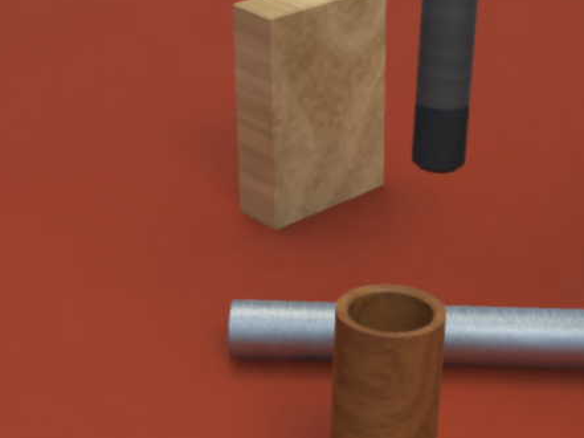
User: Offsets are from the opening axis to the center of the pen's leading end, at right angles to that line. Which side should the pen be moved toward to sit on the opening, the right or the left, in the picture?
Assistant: left
